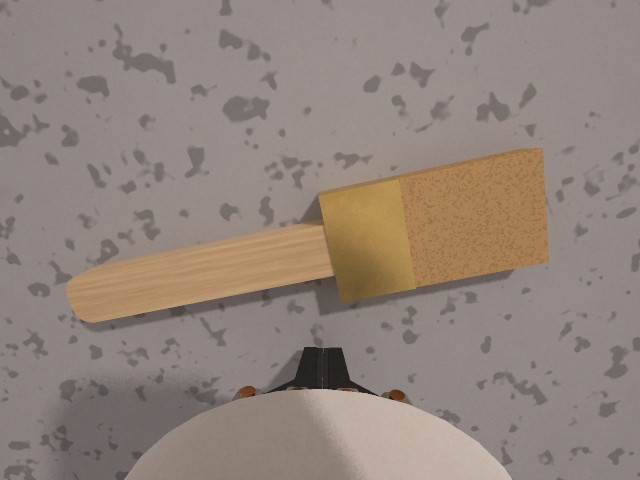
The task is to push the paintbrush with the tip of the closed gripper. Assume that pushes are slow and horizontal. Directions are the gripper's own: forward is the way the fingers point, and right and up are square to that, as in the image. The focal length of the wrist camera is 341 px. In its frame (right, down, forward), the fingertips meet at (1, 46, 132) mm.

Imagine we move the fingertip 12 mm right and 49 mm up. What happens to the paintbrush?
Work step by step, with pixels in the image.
The push goes from (322, 357) to (359, 235).
In the image, it goes mostly up.
The center of mass is at (332, 245).
The push's line passes right of the center of mass.
Pushing up, right of the center of mass, turns it counterclockwise.
Answer: It slides, and turns counterclockwise by about 15° (seen from above).

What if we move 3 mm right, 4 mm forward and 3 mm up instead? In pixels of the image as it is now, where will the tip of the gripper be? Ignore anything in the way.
(329, 345)

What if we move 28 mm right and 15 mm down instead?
(393, 393)

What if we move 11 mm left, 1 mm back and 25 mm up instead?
(293, 297)

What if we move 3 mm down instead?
(322, 365)

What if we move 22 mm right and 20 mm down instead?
(376, 403)
